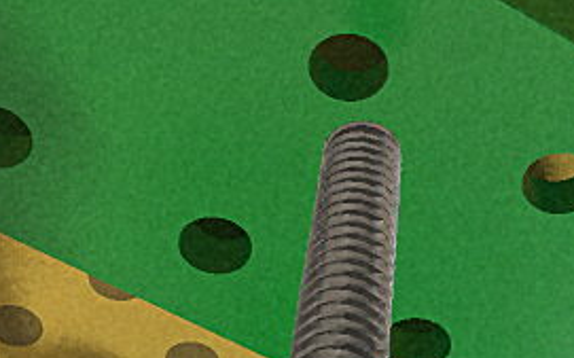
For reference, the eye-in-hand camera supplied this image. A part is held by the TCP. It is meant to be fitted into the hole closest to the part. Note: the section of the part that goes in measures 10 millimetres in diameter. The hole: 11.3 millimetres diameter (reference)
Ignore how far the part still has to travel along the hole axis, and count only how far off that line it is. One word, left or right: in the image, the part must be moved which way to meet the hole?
left

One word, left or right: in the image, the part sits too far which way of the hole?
right

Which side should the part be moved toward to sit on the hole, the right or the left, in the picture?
left

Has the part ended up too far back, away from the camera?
Yes

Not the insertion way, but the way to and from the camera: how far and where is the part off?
2.1 mm too far from the camera

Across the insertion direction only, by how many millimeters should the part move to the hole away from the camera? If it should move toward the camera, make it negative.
-2.1 mm
